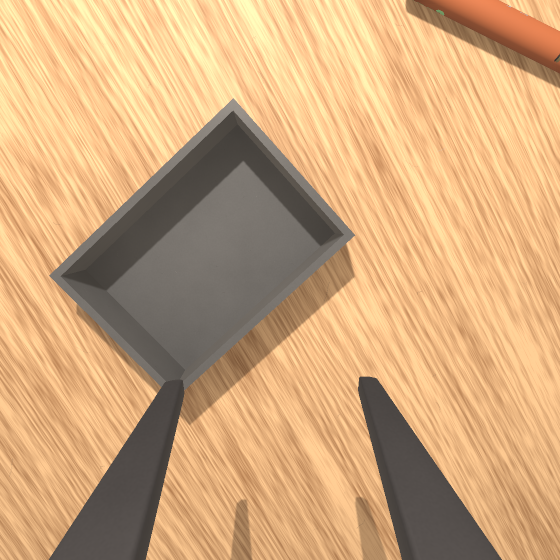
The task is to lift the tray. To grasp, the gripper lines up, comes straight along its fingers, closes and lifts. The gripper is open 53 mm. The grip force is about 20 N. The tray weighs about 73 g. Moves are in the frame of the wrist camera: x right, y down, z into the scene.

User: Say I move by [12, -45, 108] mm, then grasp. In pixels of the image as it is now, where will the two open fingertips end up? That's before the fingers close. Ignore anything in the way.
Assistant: [247, 256] and [344, 255]

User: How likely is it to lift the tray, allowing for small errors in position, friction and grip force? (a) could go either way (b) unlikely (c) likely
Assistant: c

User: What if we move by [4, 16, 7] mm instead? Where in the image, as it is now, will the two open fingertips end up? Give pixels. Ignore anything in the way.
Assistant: [202, 430] and [368, 426]

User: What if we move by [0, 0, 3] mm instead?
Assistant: [186, 384] and [356, 381]
